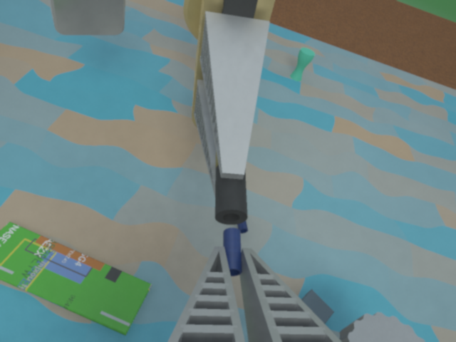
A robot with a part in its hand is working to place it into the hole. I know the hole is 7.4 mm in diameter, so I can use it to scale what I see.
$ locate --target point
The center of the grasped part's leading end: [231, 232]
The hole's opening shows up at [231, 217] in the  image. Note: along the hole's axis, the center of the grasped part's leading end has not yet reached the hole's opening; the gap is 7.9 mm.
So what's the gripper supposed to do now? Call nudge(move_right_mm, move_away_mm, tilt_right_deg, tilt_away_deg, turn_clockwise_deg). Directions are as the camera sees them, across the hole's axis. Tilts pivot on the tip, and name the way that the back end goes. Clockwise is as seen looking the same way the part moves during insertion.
nudge(-0.1, 2.3, 0, 6, 0)
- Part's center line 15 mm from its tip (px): [232, 266]
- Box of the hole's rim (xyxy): [222, 213, 239, 221]
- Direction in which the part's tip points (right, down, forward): [-0.01, -0.75, 0.66]
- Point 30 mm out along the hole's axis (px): [232, 289]
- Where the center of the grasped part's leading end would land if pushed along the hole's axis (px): [231, 215]
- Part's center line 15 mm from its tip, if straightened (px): [232, 268]
